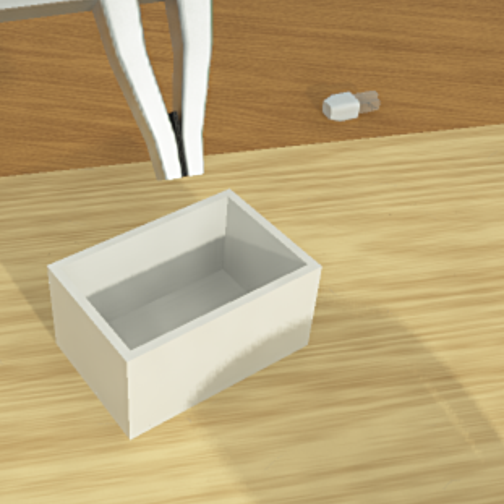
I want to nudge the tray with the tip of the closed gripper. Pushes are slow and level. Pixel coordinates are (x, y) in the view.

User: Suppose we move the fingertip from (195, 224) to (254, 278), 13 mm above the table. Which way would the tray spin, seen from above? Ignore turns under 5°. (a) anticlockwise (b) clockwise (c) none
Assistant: b
